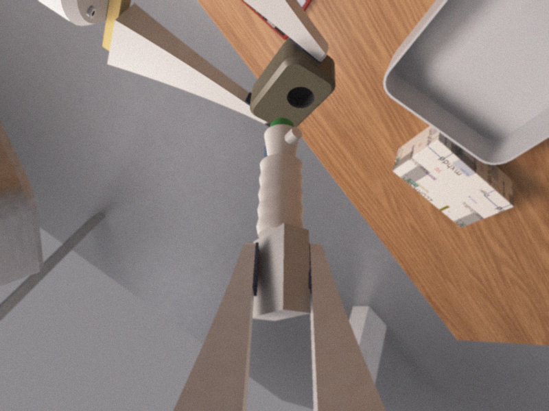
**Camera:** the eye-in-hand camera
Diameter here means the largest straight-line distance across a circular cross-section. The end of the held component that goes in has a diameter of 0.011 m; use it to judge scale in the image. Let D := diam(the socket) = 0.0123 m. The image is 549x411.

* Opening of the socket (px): (300, 97)
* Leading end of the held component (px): (282, 125)
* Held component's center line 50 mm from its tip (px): (280, 224)
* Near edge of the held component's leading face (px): (282, 117)
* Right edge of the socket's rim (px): (313, 98)
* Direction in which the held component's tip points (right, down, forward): [0.02, -0.89, 0.45]
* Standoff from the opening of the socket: 18.6 mm
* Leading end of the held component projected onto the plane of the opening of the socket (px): (284, 97)
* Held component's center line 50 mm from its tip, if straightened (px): (274, 223)

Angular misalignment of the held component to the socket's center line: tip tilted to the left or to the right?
Left

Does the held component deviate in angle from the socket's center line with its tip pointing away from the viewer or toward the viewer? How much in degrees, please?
Toward, 1°

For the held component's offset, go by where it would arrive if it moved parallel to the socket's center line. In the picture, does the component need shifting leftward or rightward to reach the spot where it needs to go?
It needs shifting rightward.
